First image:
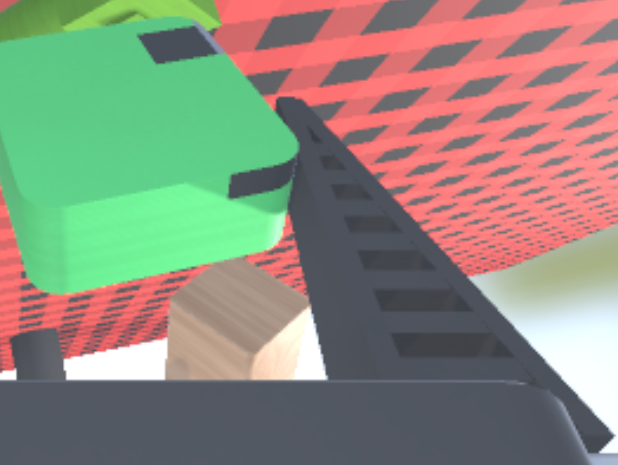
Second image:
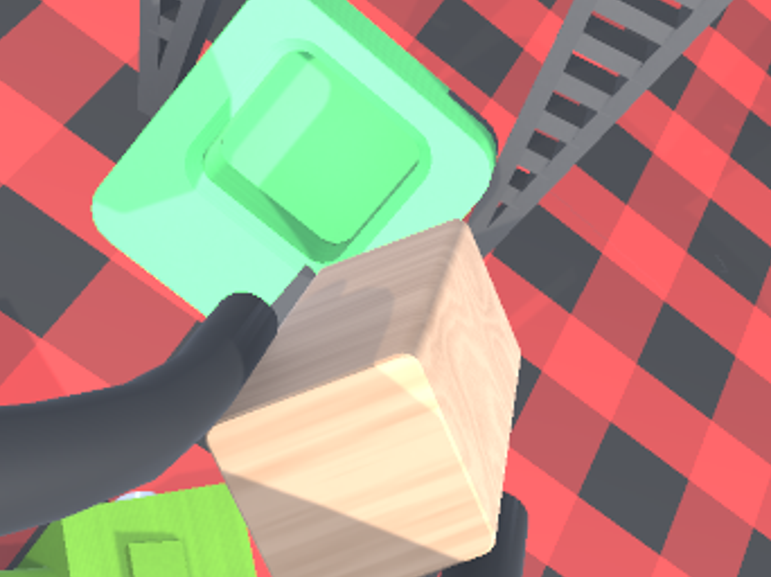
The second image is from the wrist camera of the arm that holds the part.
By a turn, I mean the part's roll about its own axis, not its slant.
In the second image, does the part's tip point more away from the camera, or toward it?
Away

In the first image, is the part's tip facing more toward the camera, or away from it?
Toward

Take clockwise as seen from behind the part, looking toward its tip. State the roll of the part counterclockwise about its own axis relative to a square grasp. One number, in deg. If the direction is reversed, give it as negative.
-28
